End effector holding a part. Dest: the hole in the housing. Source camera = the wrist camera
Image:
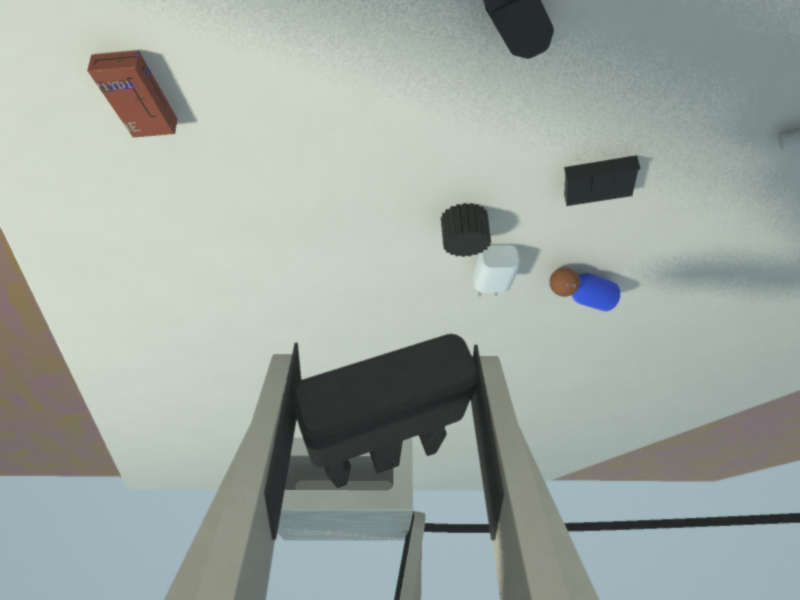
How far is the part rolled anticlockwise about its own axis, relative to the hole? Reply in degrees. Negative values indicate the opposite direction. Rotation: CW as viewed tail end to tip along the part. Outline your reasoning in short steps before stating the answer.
Across its tip, its midline runs from (331, 472) to (431, 437)
Matched to the hole, that would run from (329, 454) to (435, 455)
So it's rolled about 20° anticlockwise
Final answer: +20
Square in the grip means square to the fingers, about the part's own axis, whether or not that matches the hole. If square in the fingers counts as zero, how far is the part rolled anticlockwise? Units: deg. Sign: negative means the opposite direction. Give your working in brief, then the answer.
Across its tip, its midline runs from (331, 472) to (431, 437)
Square in the fingers, that would run from (329, 454) to (435, 455)
So it's rolled about 20° anticlockwise
Final answer: +20
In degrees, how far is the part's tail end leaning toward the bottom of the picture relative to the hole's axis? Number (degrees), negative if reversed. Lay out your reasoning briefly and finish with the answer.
Tip at (382, 455)
30 mm back along its center line: (384, 411)
If it were straight, that would be at (382, 407)
The difference has a component of 3.8 px toward the bottom of the picture
At about 5.2 px/mm, that's 3.8 / 5.2 = 0.7 mm
Its tail end leans asin(0.7 / 30) = 1° that way, so its tip points toward the top of the picture
Final answer: +1
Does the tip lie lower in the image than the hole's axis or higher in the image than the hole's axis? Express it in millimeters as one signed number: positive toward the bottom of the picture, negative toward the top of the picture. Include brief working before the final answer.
Tip at (382, 455), hole at (338, 472)
Gap along the axis ≈ 17.4 mm
Pushed straight in, it lands at (382, 475)
Its miss has a component of 2.1 px toward the bottom of the picture
Scale that way ≈ 4.02 px/mm
Offset = 2.1 / 4.02 = 0.5 mm
Final answer: +0.5
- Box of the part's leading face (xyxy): [326, 423, 437, 488]
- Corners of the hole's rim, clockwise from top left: (284, 455), (393, 456), (393, 490), (280, 489)
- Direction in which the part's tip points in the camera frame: [-0.04, 0.49, 0.87]
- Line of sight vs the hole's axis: 15 deg
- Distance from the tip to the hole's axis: 11.2 mm
